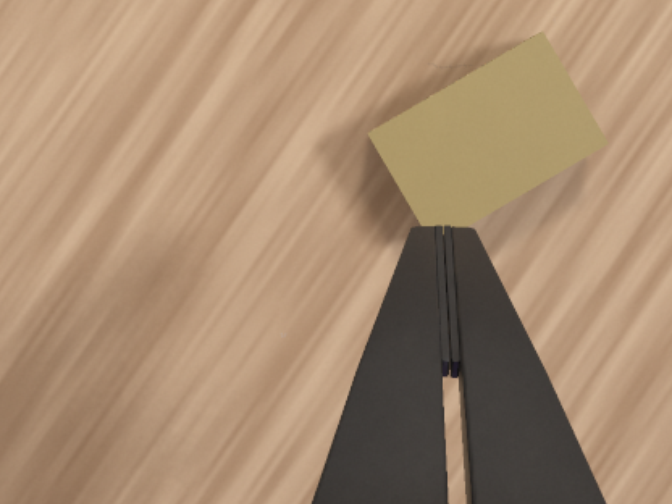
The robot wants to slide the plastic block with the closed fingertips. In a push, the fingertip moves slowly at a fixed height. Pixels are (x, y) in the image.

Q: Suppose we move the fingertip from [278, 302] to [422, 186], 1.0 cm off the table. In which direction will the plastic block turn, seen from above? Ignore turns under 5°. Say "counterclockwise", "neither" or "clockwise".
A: neither
